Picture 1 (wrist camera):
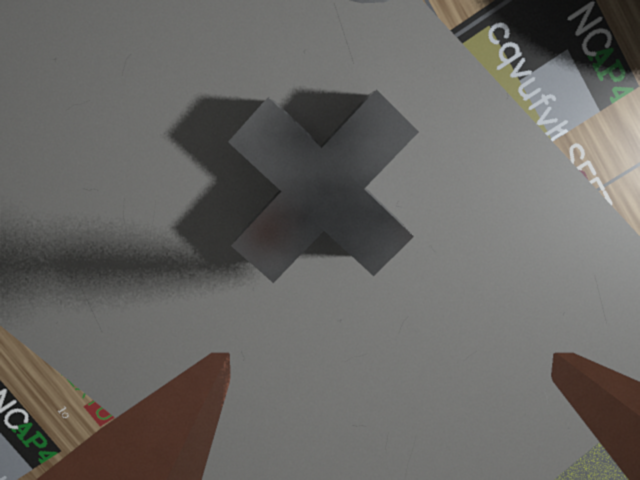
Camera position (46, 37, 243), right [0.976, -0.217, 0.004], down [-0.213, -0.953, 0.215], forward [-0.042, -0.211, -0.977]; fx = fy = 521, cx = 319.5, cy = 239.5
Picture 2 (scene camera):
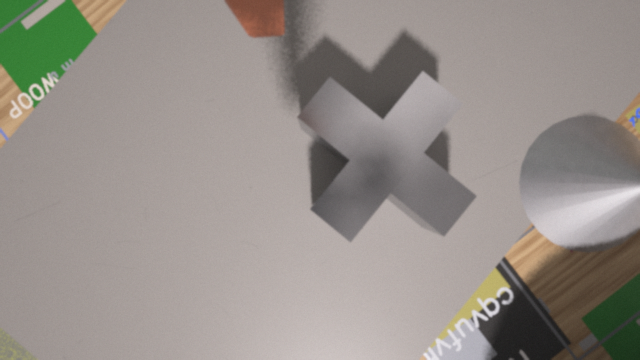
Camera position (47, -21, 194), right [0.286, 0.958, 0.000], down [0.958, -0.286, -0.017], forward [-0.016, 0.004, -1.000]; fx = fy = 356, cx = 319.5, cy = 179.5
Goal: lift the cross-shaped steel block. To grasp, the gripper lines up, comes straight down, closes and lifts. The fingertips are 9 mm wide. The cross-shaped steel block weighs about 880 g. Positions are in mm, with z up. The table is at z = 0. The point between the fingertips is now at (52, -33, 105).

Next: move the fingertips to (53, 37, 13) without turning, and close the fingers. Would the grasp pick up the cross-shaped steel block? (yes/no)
no

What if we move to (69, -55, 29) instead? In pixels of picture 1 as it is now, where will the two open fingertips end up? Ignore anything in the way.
(308, 325) and (518, 325)
